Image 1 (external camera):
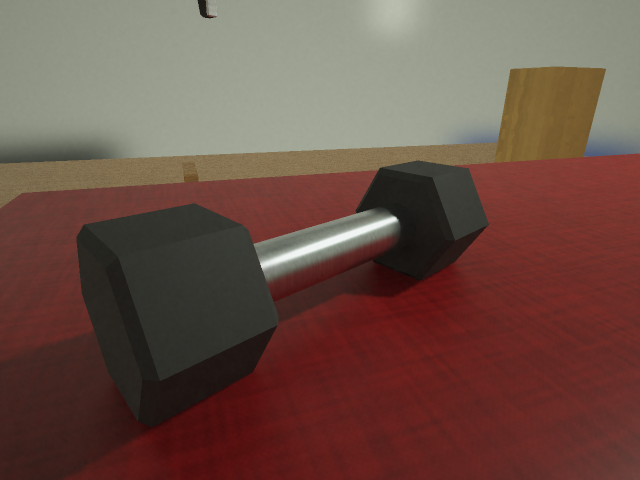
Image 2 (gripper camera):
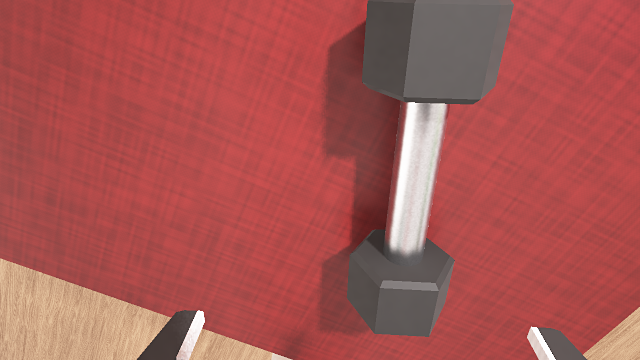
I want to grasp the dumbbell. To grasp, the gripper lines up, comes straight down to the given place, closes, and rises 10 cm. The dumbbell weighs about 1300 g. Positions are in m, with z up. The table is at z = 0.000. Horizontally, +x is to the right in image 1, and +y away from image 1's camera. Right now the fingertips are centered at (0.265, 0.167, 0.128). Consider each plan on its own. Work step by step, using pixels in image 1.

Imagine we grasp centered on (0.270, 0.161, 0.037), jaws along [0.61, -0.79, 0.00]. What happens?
Open fingertips: (243, 195) and (366, 251)
Their height above the table: 0.037 m
Way in: clear.
The fingers overlap it by 0.003 m from their tips.
They meet a corner or a slope.
That's too steep for friction to hold.
Answer: It slips out of the fingers as they lift.

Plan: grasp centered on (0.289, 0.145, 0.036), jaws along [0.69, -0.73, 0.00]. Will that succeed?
Open fingertips: (264, 207) and (434, 269)
Their height above the table: 0.036 m
Way in: clear.
The fingers overlap it by 0.004 m from their tips.
They meet a corner or a slope.
That's too steep for friction to hold.
Answer: No.
